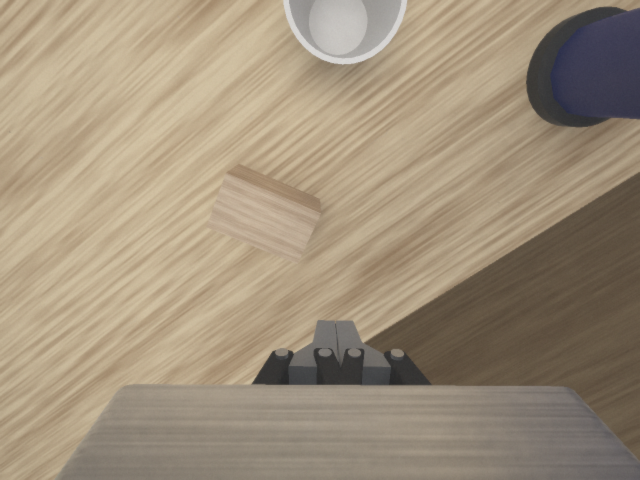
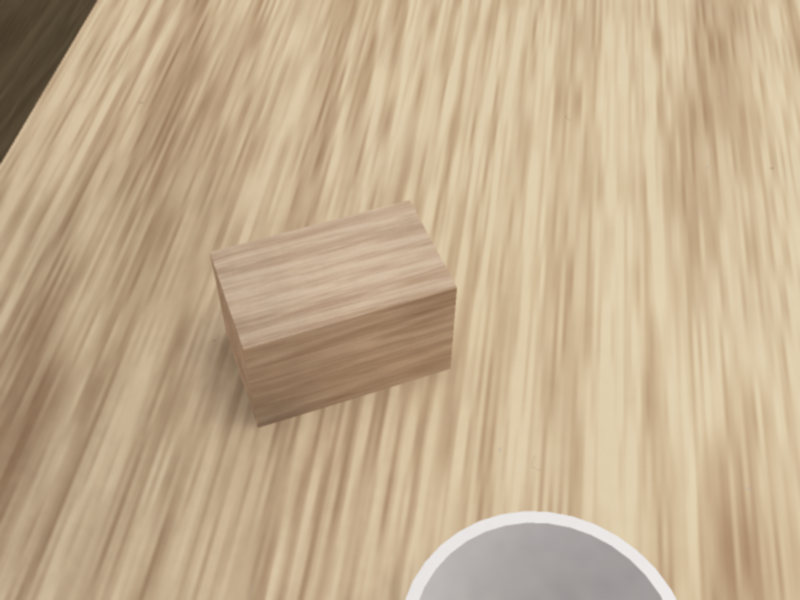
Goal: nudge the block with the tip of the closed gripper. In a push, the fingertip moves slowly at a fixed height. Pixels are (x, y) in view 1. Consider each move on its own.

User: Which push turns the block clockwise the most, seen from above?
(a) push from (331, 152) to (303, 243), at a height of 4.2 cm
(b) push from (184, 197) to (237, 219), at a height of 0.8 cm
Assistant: (a)
